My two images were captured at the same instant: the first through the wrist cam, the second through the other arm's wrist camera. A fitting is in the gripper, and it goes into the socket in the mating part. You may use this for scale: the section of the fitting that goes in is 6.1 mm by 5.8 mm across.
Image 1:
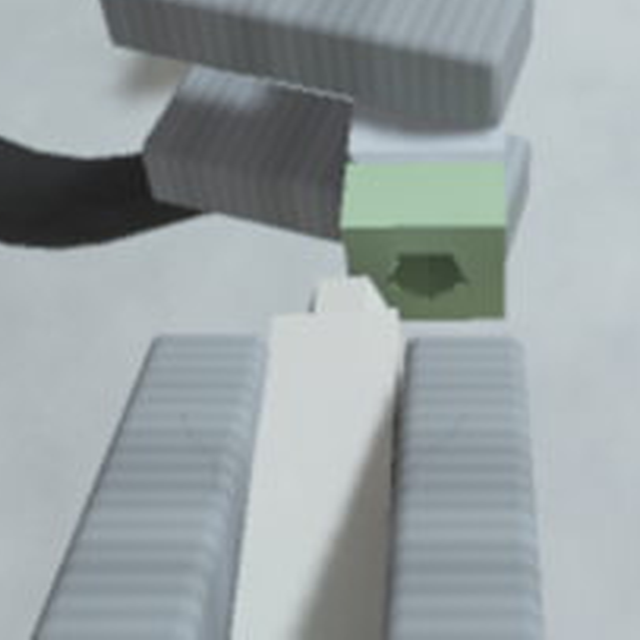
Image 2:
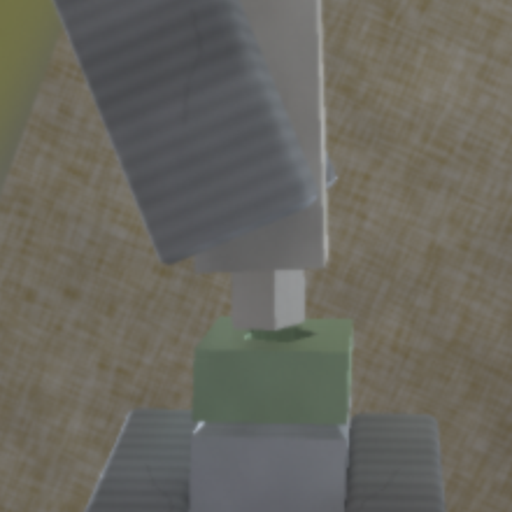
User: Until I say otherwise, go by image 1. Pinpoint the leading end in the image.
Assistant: [346, 297]
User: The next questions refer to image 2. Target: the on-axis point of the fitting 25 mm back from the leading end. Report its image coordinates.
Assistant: [259, 23]
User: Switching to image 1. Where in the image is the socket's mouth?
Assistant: [426, 275]
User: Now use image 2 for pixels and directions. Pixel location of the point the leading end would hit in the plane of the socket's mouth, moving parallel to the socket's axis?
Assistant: [265, 350]
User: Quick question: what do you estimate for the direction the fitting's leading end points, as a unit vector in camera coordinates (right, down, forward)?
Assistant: [0.03, 1.00, -0.05]
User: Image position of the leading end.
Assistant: [266, 323]
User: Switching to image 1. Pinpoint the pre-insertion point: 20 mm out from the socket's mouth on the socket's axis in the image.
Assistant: [416, 538]
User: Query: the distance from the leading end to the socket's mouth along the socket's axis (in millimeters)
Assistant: 2.2 mm
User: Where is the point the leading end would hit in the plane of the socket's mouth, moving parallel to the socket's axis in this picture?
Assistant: [348, 272]
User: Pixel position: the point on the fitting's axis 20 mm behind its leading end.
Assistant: [326, 563]
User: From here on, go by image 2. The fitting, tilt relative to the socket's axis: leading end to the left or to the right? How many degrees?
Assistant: Right, 3°
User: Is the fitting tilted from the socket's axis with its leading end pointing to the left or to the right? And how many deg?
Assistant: Right, 3°
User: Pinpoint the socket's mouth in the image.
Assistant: [279, 333]
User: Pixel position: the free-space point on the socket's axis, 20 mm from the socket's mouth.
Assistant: [286, 109]
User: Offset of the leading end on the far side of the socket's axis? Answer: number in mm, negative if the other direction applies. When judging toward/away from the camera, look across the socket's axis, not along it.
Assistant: -6.0
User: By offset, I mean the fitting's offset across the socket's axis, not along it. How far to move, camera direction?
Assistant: 6.0 mm away from the camera.
